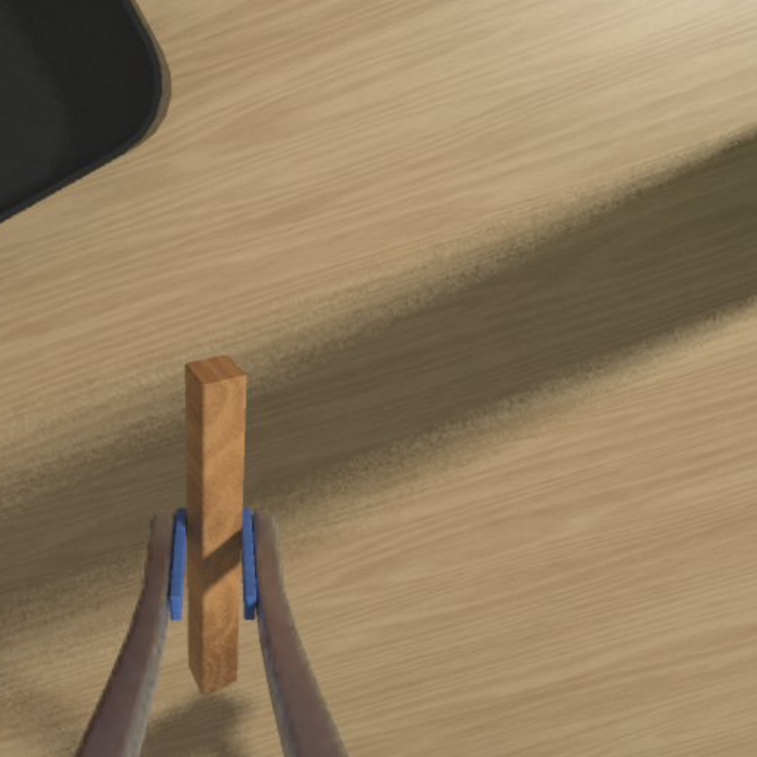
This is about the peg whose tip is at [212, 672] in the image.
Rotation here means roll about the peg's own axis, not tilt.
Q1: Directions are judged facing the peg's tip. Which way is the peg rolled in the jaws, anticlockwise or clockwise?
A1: clockwise
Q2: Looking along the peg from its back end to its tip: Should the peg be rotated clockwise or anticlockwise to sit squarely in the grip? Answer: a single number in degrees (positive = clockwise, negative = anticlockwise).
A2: 25
